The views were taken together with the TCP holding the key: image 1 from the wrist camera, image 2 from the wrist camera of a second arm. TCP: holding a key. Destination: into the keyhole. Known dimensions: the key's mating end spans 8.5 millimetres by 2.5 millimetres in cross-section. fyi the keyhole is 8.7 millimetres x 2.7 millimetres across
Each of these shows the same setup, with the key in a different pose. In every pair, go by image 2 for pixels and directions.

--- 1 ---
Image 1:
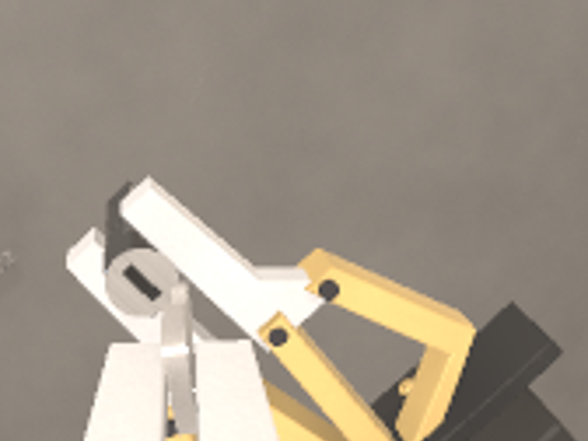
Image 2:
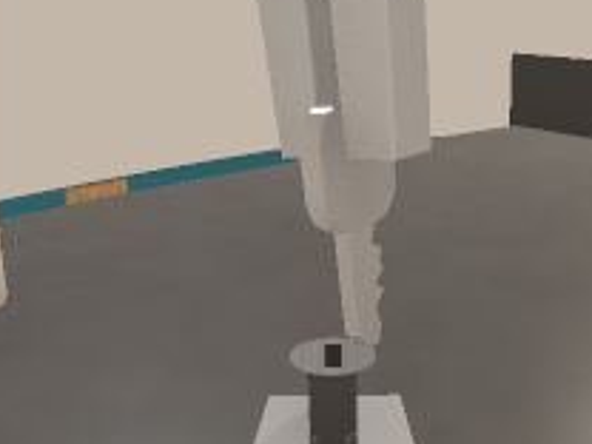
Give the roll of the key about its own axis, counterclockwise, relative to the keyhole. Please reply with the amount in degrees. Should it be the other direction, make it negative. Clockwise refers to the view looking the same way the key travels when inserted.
-35
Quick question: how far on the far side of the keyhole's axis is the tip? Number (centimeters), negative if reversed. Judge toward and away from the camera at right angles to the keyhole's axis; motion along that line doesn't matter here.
-0.45
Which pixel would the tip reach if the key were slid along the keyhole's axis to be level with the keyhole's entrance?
[368, 367]

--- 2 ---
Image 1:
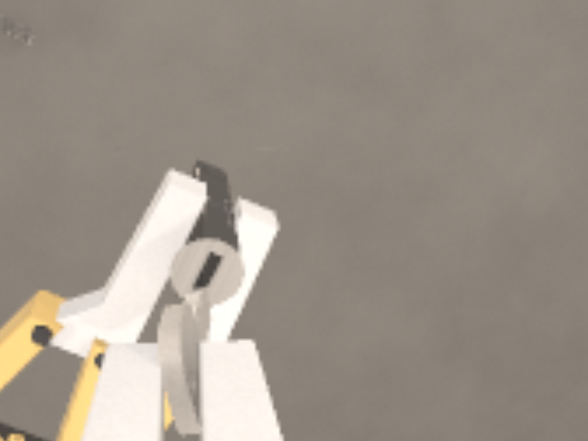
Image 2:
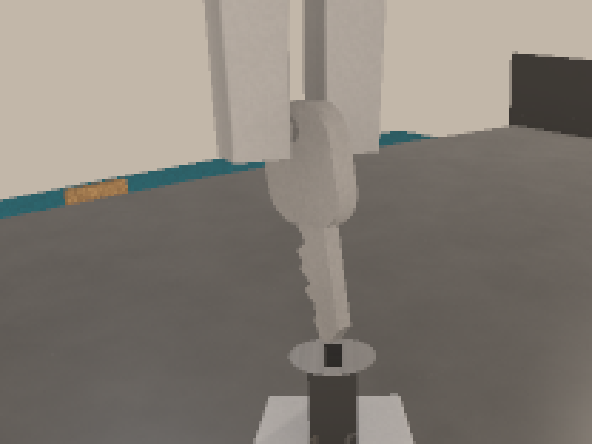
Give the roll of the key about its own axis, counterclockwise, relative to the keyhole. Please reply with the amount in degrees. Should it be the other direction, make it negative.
38
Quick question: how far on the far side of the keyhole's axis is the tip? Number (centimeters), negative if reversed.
-0.27
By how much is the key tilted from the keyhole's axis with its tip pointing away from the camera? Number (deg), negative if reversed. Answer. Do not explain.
0
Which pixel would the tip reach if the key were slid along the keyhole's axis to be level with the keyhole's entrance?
[331, 362]

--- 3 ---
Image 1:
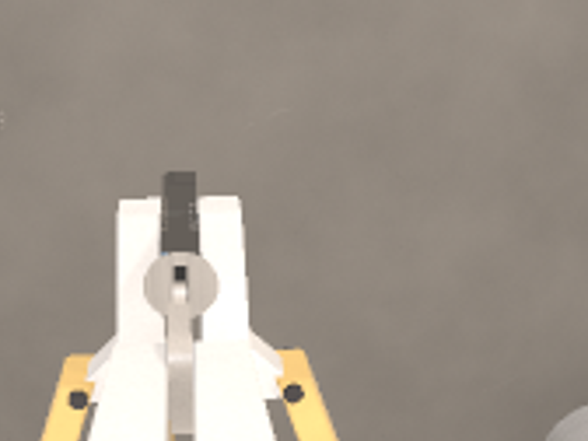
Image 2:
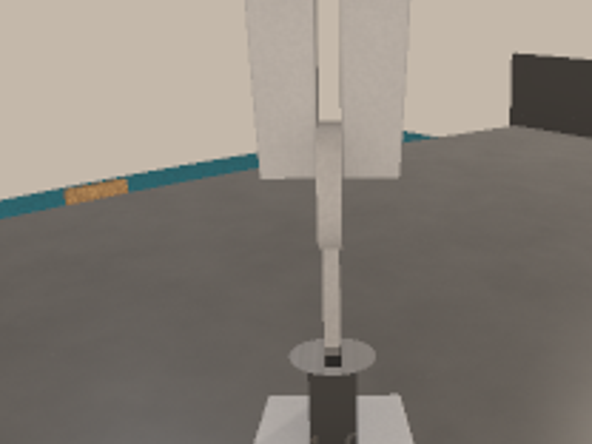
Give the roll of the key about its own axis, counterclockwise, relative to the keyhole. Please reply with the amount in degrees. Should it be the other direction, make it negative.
0
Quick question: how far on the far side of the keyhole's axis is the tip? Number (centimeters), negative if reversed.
0.00
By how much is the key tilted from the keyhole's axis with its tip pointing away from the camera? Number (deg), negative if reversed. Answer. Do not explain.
0
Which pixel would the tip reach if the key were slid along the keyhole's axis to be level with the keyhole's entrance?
[332, 355]

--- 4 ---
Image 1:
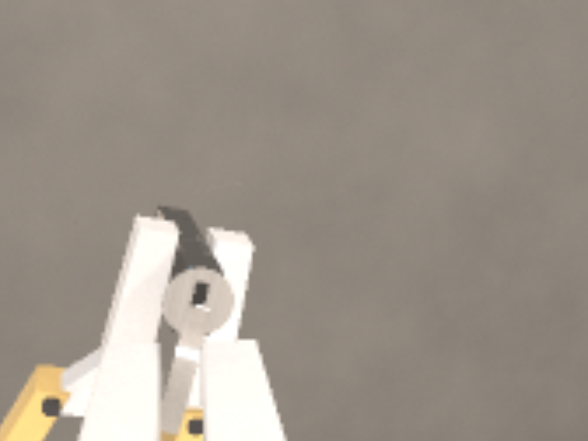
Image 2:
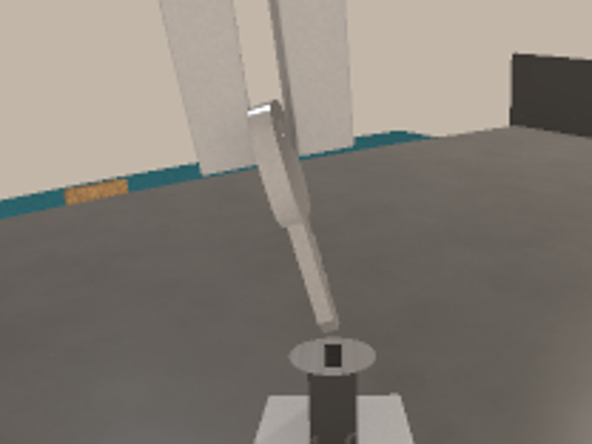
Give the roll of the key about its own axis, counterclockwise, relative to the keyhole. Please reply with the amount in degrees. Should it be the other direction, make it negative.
-1
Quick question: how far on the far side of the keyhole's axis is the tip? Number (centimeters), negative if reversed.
0.01
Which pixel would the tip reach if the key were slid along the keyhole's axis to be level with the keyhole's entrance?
[332, 355]

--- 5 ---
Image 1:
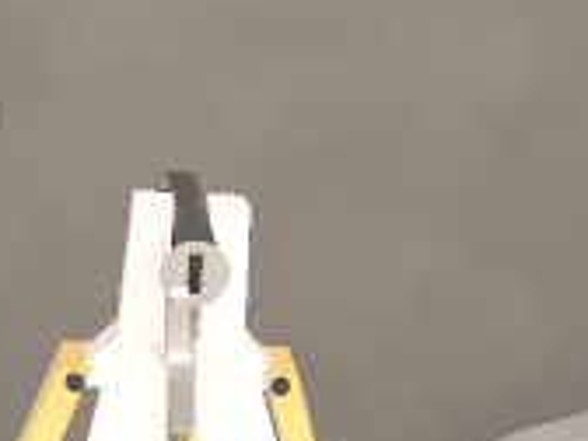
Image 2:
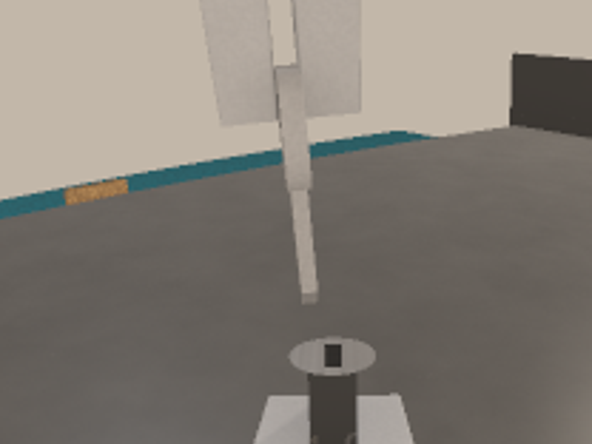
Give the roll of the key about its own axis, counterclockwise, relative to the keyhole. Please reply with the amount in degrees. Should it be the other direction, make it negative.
7
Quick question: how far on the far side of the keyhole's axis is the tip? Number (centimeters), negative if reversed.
0.14
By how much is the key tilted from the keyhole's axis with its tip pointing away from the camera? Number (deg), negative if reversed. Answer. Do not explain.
2
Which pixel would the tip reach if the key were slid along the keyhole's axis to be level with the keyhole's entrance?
[311, 352]

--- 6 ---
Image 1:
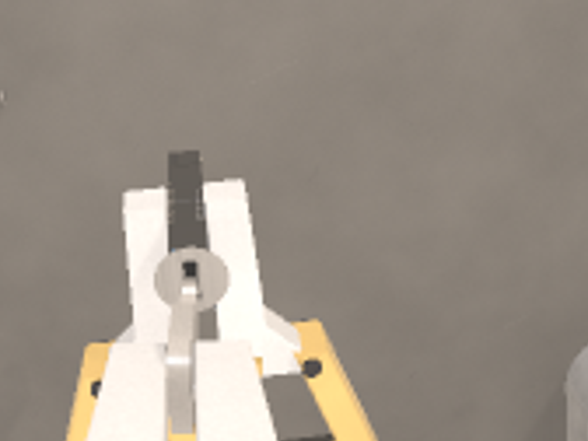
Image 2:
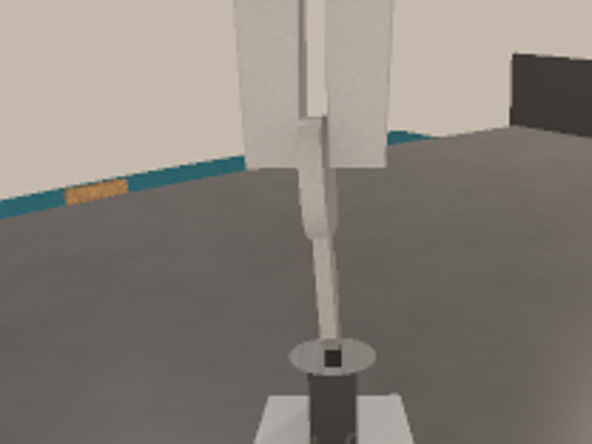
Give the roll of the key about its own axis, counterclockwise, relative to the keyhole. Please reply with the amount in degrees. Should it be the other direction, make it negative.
-5
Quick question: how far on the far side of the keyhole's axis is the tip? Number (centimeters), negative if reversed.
-0.01
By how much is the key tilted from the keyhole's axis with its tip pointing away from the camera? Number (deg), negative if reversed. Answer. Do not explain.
-5
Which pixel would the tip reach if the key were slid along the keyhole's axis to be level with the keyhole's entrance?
[332, 355]
